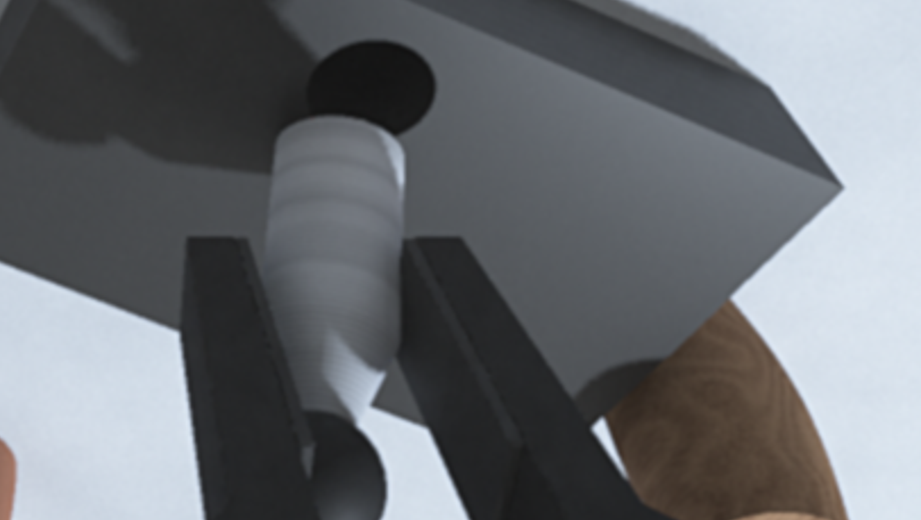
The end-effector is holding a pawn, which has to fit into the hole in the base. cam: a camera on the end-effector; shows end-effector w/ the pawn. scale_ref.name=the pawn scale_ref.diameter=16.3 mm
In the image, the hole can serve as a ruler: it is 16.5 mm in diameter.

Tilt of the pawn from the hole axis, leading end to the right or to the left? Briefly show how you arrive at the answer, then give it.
Leading end at x=338, y=151
30 mm back along its center line: x=325, y=365
If it were straight, that would be at x=374, y=323
The difference has a component of 59.2 px to the left
At about 9.01 px/mm, that's 59.2 / 9.01 = 6.6 mm
Its back end leans asin(6.6 / 30) = 13° that way, so its leading end points to the right
So: right
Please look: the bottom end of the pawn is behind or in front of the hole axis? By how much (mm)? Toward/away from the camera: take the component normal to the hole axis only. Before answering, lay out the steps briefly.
Leading end at x=338, y=151, hole at x=370, y=92
Gap along the axis ≈ 2.7 mm
Pushed straight in, it lands at x=336, y=138
Its miss has a component of 39.5 px away from the viewer
Scale that way ≈ 6.06 px/mm
Offset = 39.5 / 6.06 = 6.5 mm
So: behind, 6.5 mm
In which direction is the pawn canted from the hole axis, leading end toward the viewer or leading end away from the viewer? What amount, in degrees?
toward, 15°
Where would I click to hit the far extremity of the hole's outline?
x=381, y=140
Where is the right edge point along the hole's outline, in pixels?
x=435, y=79
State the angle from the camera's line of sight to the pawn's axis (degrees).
55°
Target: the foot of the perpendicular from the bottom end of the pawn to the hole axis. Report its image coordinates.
x=374, y=104
